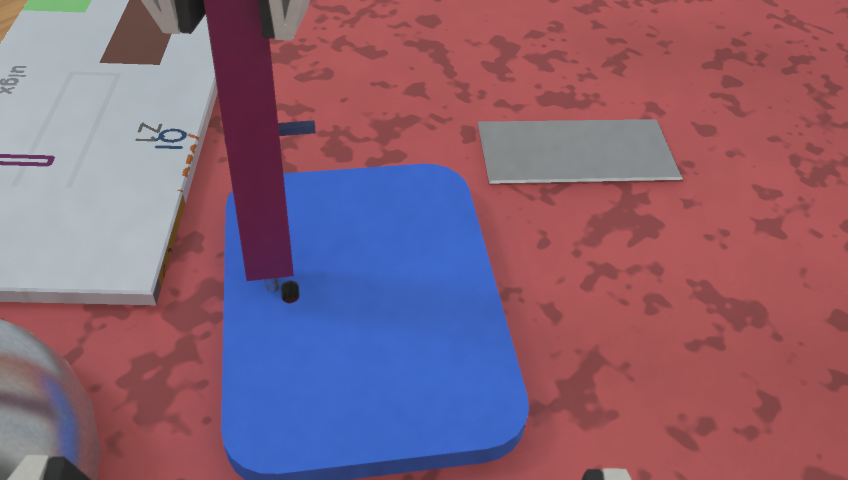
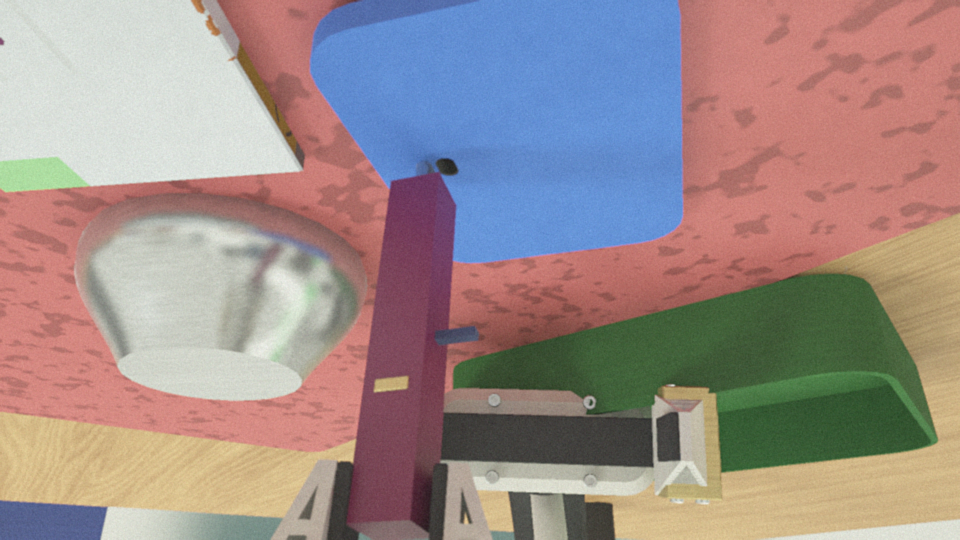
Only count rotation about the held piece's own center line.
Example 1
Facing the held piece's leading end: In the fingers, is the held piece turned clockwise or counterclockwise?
clockwise
